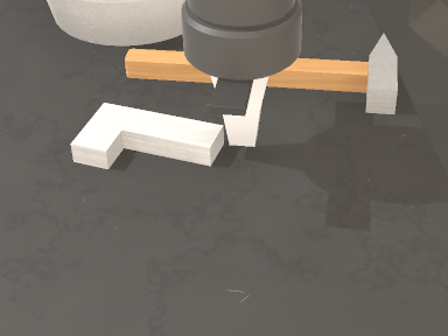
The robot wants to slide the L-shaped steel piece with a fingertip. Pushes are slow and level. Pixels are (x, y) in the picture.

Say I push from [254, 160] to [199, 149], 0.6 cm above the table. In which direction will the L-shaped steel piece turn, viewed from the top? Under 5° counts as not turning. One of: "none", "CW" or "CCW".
none

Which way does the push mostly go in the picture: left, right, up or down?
left
